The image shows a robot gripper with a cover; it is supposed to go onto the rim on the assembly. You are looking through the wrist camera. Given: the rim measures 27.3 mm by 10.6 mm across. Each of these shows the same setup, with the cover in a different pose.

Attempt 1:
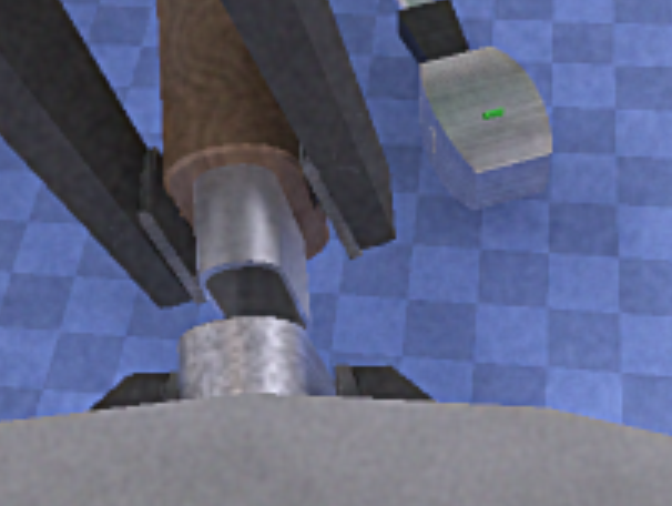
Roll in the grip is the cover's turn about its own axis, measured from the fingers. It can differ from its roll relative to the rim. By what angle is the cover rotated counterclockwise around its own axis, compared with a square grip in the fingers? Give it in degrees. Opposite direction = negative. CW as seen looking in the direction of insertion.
14
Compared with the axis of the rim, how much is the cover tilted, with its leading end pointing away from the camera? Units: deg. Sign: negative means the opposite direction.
0
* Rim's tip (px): x=258, y=306
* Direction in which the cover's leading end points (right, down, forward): [-0.07, -0.93, 0.37]

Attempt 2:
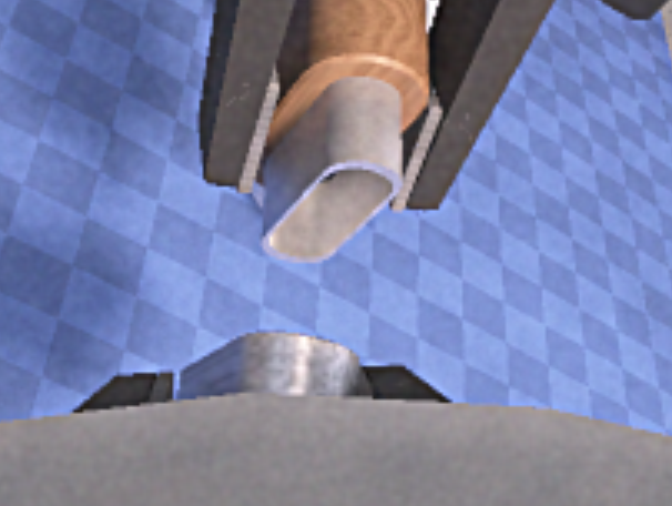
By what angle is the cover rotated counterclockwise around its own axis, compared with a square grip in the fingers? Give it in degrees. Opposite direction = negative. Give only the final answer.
-24
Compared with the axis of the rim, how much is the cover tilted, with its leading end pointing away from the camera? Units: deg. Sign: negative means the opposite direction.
-8
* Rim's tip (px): x=328, y=216
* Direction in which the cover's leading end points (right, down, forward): [0.13, -0.95, 0.28]
